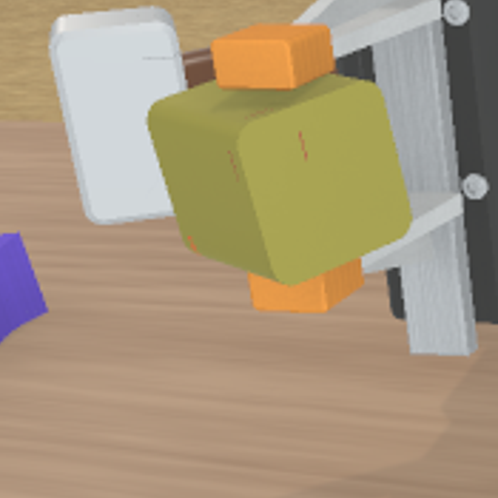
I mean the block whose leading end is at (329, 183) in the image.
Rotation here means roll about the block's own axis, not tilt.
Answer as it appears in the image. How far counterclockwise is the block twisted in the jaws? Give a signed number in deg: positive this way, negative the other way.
8
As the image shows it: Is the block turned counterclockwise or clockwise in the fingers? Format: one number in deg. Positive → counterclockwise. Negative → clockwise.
8
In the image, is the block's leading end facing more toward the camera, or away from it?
Toward
